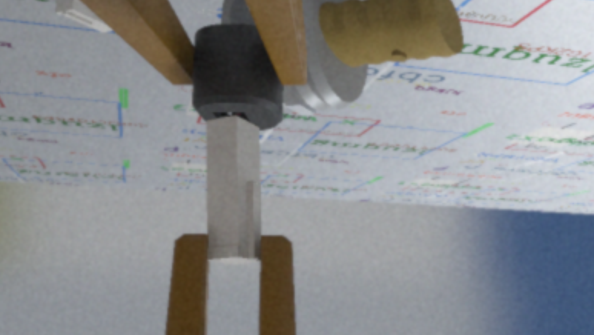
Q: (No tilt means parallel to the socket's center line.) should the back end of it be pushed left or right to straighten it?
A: left
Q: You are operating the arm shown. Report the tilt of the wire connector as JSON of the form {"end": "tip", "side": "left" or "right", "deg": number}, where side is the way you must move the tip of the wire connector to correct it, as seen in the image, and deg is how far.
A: {"end": "tip", "side": "right", "deg": 2}
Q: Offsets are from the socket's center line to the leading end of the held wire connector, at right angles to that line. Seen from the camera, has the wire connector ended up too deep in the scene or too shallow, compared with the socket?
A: Too shallow
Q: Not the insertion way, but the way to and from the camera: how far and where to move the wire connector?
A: 23 mm farther from the camera
